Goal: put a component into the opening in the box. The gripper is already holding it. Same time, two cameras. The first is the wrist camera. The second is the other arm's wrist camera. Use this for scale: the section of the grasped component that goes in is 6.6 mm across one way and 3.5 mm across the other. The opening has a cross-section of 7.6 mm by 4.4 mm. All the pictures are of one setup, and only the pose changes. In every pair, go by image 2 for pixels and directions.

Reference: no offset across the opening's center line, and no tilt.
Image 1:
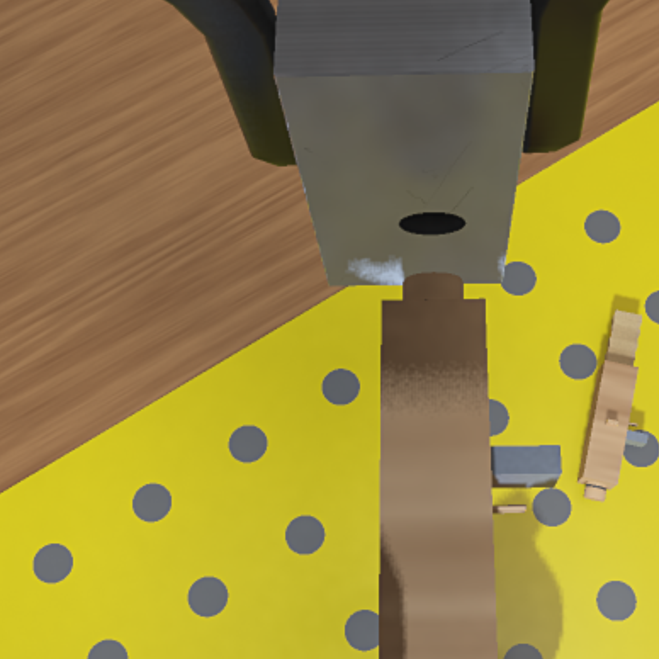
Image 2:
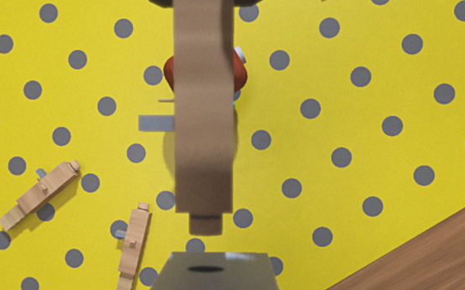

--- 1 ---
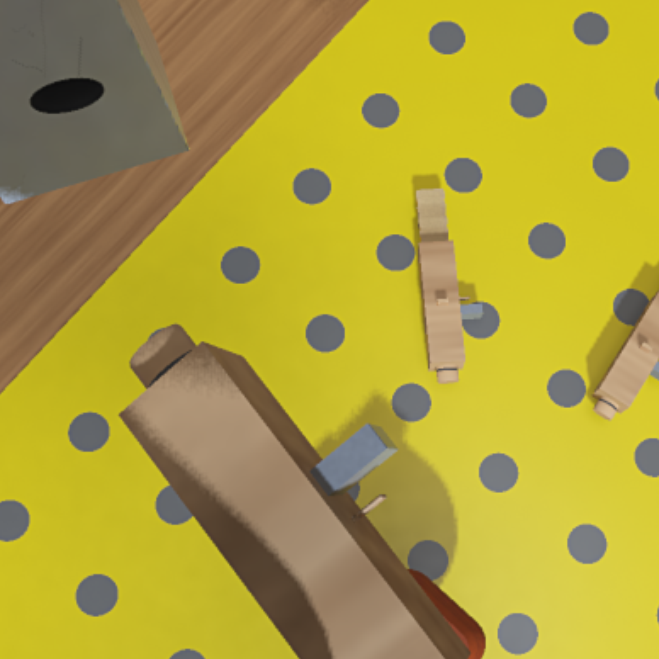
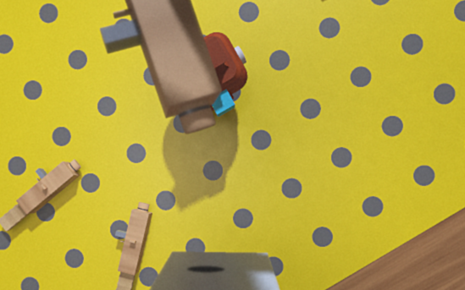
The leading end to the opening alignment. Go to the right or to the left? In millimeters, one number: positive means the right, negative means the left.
0.9

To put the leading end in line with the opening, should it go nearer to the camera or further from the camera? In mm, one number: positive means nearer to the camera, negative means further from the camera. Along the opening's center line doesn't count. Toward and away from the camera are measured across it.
2.7

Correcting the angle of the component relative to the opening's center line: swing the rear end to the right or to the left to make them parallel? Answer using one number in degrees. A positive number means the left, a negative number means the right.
-19

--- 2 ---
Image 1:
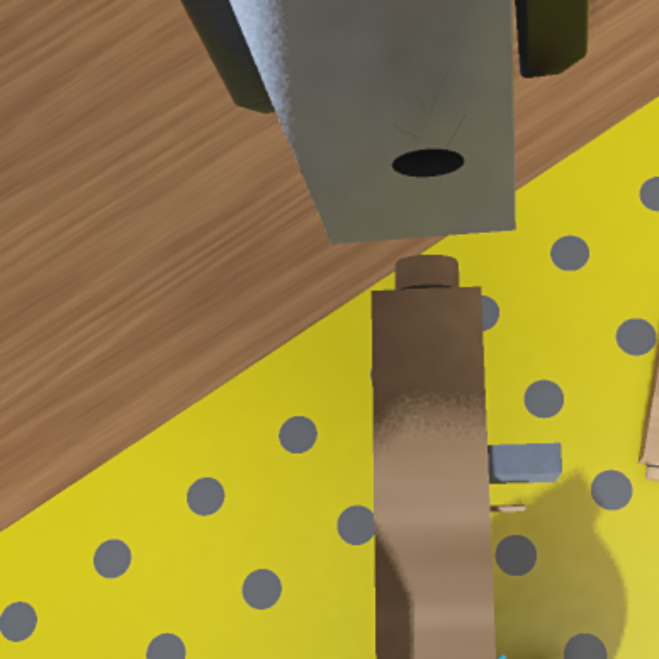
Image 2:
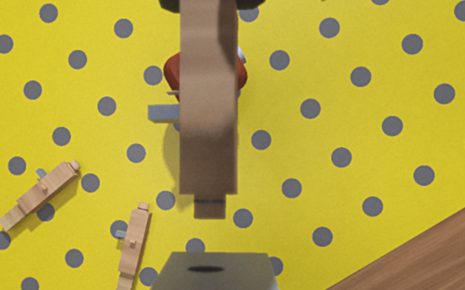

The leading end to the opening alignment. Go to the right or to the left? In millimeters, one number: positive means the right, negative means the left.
-0.8

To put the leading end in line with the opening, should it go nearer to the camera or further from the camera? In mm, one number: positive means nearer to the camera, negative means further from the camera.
2.9

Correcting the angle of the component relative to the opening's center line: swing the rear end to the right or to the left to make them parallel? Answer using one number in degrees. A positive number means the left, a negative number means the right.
0
